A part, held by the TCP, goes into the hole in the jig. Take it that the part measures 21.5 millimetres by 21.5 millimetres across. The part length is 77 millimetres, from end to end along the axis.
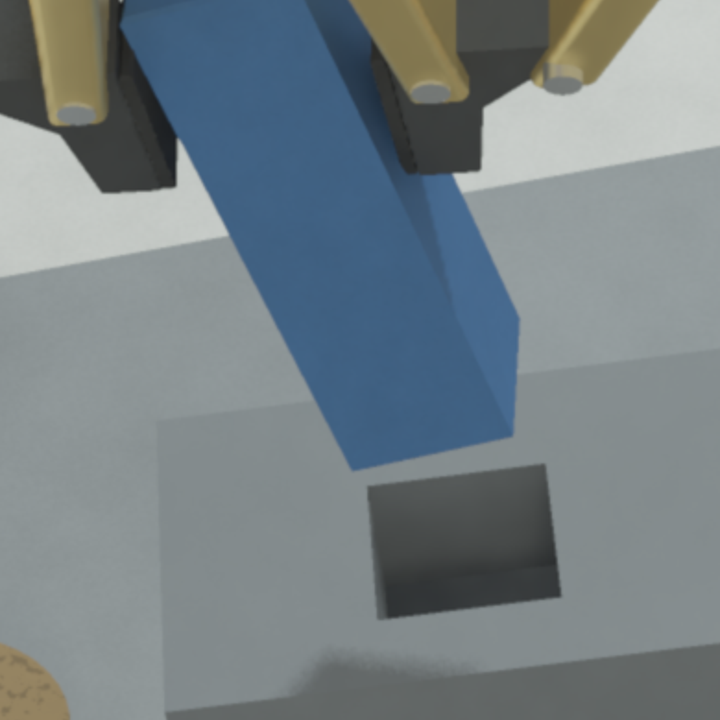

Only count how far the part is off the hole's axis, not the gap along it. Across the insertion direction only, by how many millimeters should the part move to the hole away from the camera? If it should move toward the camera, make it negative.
+5 mm
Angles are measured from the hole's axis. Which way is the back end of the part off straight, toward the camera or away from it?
Away from the camera, by 4°.
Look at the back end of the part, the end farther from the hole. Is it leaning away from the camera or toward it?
Away
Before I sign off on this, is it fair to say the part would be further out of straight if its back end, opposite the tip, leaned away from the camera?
Yes
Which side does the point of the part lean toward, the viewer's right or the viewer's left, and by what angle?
The viewer's right, 13°
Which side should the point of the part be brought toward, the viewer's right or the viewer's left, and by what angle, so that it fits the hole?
The viewer's left, 13°
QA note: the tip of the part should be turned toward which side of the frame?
Left
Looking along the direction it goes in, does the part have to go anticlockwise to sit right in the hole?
Yes
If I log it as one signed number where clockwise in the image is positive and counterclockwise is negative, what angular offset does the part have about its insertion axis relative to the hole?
7°
